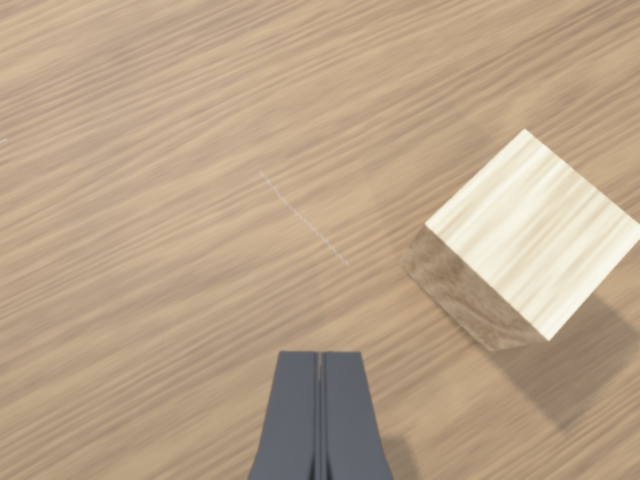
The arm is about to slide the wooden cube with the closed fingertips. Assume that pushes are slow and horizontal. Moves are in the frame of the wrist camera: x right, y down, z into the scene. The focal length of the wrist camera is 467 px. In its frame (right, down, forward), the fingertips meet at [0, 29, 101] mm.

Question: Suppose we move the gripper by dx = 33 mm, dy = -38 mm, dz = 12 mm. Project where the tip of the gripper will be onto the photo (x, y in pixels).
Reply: [455, 204]

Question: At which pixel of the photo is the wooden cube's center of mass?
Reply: [504, 248]

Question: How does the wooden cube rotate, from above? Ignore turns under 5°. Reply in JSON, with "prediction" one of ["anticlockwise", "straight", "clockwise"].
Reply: {"prediction": "clockwise"}

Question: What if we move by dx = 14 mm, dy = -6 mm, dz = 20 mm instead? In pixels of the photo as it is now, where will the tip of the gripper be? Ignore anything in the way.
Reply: [374, 328]

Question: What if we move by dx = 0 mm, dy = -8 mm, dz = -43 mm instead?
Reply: [319, 406]
